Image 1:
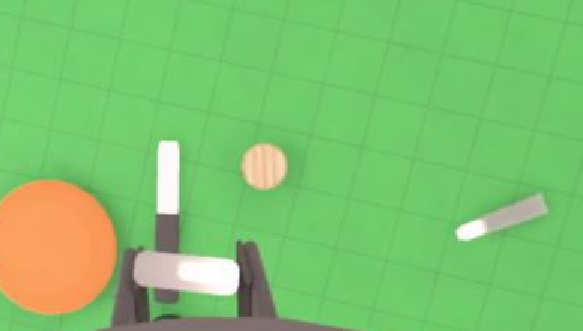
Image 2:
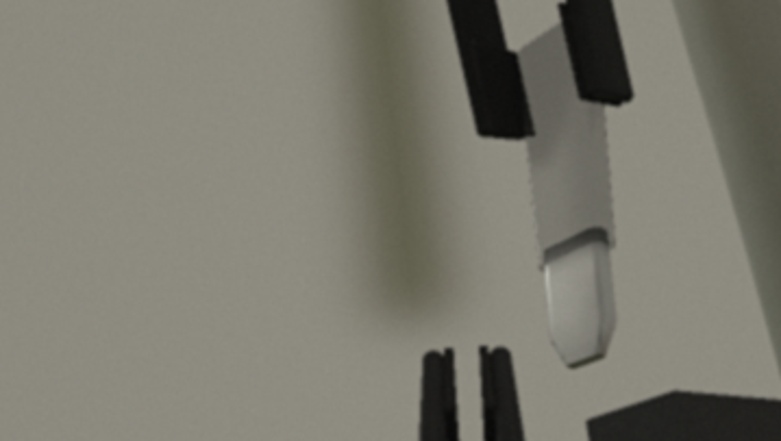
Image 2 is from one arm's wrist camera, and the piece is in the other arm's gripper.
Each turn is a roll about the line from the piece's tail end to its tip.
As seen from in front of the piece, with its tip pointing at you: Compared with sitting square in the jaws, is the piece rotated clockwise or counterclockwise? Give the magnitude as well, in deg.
9° counterclockwise

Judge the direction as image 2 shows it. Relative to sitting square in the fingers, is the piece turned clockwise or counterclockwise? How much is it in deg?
9° counterclockwise
